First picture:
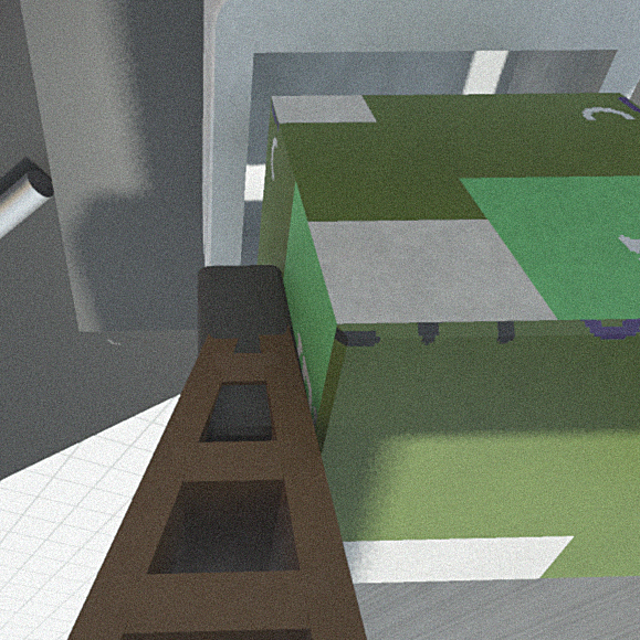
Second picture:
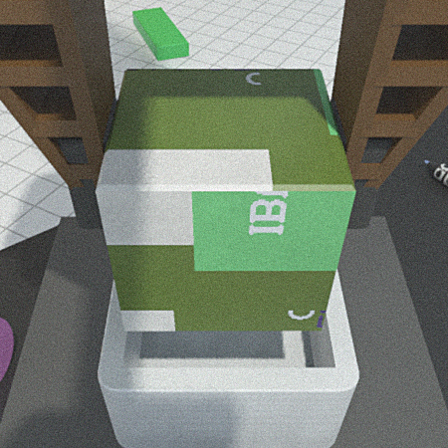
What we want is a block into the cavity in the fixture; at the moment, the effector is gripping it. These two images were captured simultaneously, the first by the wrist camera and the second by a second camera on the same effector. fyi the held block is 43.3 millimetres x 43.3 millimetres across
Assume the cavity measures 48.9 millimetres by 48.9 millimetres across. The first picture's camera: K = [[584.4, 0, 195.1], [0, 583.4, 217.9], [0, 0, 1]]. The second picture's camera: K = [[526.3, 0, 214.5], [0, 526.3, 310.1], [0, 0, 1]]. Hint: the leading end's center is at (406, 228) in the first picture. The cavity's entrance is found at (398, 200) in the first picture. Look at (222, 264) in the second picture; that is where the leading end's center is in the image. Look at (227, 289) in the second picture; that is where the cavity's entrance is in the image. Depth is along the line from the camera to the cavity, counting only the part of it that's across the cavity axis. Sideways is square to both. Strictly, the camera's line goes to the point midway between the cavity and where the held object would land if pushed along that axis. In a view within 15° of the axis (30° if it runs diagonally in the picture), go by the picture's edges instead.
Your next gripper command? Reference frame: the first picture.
It's lined up and straight, so slide it straight in.
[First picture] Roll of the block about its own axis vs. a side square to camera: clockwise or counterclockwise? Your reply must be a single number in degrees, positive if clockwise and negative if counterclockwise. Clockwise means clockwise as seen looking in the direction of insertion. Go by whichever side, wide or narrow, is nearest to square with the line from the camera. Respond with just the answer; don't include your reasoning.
32
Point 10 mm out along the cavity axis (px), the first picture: (418, 240)
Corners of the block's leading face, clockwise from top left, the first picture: (276, 98), (607, 95), (502, 323), (255, 328)
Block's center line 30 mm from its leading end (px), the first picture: (494, 403)
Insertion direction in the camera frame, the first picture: [-0.02, -0.61, 0.80]
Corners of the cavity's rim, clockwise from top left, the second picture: (141, 227), (310, 227), (335, 367), (122, 367)
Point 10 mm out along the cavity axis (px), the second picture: (228, 261)
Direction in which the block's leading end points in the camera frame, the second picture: [0.00, 0.65, 0.76]
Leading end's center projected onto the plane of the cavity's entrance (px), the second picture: (221, 287)
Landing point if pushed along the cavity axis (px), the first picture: (390, 196)
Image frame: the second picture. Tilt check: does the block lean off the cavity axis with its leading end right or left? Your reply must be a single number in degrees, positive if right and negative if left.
0
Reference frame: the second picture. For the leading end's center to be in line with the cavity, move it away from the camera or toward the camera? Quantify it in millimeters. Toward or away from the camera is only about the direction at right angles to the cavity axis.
Toward, 0.8 mm
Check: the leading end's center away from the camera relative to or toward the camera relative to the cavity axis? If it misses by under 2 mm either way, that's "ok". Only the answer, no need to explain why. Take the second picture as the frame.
ok
